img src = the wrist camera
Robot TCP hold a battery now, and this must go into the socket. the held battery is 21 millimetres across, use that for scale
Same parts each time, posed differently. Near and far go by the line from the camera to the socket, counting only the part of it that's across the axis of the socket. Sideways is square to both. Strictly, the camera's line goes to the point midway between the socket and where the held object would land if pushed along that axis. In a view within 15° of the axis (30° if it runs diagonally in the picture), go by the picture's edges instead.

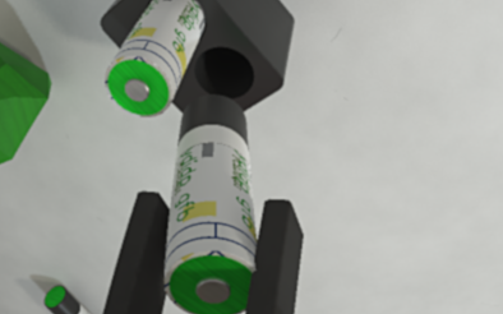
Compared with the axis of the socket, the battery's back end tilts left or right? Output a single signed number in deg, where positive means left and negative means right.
-7
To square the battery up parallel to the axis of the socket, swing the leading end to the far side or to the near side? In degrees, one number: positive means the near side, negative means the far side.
11
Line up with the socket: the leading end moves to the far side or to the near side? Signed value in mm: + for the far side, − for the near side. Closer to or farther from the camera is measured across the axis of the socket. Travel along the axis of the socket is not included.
2.1
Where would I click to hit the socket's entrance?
(224, 73)

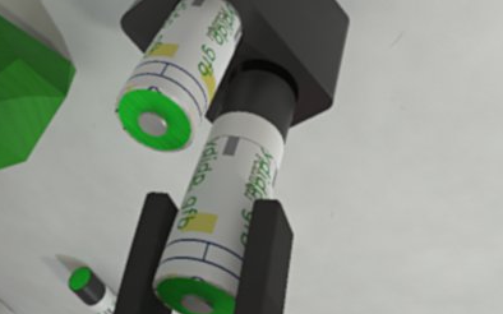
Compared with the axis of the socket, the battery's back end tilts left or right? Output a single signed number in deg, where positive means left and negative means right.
0
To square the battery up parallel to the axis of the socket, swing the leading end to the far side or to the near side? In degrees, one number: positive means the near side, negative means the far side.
0
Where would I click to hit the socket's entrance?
(263, 88)

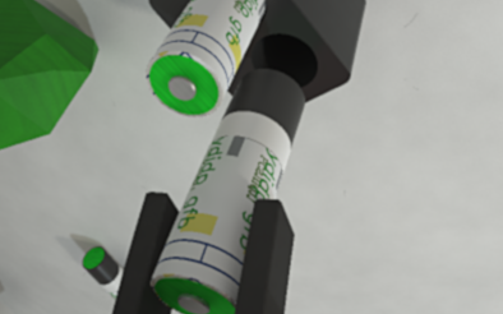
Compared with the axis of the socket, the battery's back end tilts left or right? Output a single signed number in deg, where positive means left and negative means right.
2
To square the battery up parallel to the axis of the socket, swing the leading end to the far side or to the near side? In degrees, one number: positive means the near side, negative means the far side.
-1
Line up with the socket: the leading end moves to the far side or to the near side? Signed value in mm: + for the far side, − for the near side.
0.1
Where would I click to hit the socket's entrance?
(284, 62)

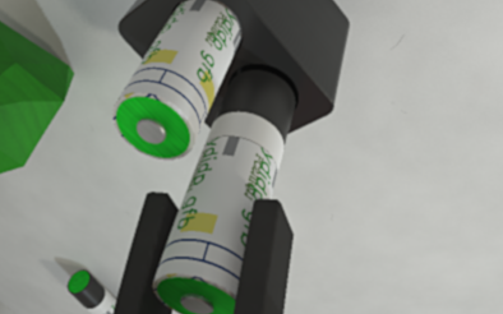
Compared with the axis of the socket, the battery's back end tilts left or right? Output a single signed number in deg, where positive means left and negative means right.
0
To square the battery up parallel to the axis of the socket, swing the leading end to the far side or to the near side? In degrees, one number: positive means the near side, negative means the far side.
0
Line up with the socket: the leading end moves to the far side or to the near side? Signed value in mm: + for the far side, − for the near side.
0.0
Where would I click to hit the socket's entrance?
(263, 93)

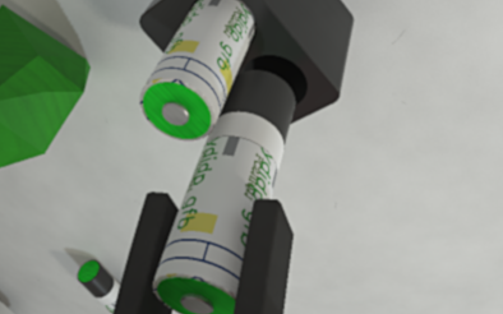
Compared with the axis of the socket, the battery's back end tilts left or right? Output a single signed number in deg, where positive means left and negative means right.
0
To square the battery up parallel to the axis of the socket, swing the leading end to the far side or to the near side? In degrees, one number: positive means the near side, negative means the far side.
0
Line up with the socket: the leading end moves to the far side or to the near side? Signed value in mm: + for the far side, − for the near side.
5.6
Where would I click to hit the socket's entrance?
(274, 82)

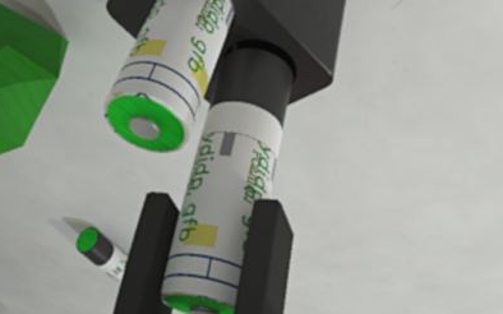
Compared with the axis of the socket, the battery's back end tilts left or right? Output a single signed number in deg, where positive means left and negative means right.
-1
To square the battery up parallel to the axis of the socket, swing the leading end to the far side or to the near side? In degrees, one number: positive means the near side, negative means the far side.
-5
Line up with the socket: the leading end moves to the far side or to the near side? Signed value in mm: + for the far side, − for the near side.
0.6
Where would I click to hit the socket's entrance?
(259, 67)

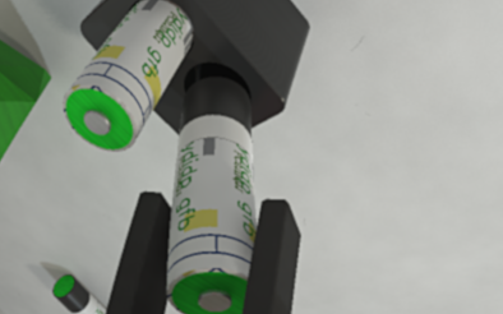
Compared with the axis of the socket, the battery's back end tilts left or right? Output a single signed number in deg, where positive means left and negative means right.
-13
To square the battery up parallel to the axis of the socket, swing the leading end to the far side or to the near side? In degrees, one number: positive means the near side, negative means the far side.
9
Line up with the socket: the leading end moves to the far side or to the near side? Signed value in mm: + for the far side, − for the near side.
-0.8
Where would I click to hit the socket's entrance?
(216, 91)

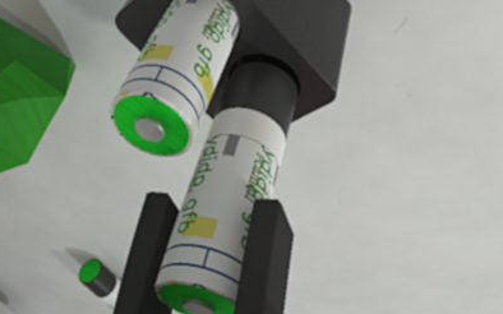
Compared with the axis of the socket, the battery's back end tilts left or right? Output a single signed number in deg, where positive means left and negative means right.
1
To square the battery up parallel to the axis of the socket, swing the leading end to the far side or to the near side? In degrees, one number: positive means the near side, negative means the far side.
-2
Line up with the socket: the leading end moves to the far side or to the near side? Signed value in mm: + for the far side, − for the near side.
-0.3
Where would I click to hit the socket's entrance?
(264, 83)
